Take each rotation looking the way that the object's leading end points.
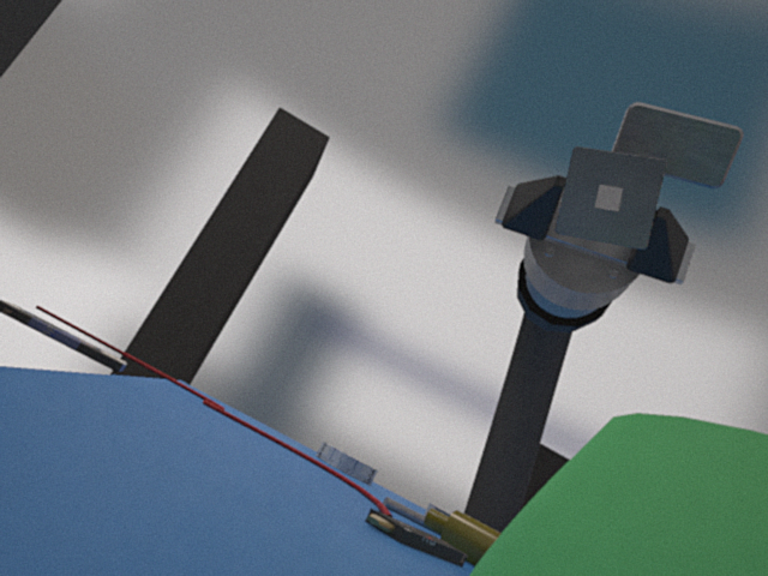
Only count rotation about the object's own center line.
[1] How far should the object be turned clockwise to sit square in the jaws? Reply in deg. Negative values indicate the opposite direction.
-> -8.0
